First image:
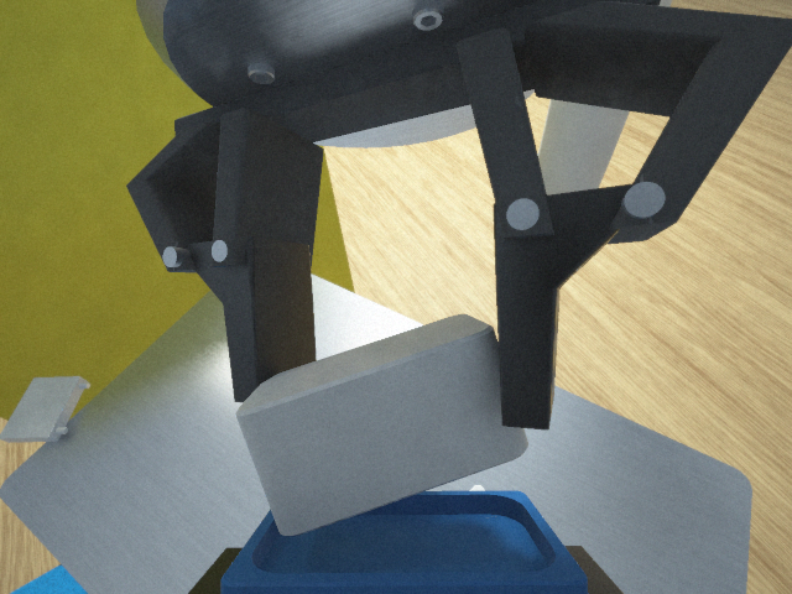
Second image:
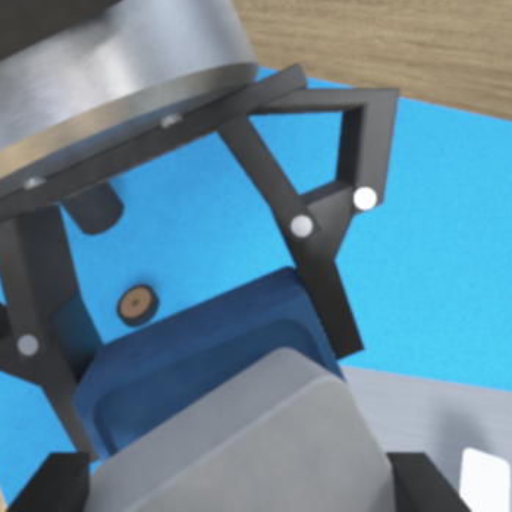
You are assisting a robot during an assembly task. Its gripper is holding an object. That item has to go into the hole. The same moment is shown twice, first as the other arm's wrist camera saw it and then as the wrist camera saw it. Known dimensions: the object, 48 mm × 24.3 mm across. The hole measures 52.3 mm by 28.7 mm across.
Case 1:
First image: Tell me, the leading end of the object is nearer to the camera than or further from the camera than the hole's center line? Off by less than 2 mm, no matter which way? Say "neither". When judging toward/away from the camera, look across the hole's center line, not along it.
further

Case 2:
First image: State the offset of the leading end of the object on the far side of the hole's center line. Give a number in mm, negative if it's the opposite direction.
2.7

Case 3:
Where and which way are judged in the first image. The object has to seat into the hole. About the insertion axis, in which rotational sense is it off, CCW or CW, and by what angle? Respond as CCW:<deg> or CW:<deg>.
CCW:3.2

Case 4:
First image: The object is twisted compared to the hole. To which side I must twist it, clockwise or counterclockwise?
Clockwise

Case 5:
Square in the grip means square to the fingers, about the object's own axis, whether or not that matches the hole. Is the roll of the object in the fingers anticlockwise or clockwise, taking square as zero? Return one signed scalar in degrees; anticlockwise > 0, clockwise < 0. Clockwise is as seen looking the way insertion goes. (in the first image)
28.4

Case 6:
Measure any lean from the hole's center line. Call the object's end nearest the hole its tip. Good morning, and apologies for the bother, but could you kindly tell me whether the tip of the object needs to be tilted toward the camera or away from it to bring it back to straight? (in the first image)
Toward
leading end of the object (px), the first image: (402, 464)
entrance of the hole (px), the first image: (402, 526)
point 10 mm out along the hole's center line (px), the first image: (402, 473)
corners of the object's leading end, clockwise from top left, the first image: (301, 473), (492, 407), (532, 453), (279, 542)
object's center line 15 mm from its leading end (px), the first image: (379, 396)
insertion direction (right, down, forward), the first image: [0.01, 1.00, -0.07]
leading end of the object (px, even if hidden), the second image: (220, 459)
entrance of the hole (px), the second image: (217, 413)
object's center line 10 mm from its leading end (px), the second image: (230, 484)
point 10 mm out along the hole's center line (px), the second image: (215, 445)
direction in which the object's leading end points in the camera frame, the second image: [-0.18, 0.19, 0.97]
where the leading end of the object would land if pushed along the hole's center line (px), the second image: (222, 424)
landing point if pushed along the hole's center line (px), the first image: (402, 519)

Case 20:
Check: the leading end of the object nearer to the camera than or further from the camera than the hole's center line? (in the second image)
further

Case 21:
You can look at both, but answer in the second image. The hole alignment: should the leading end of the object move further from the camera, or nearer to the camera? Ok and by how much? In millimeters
2.4 mm nearer
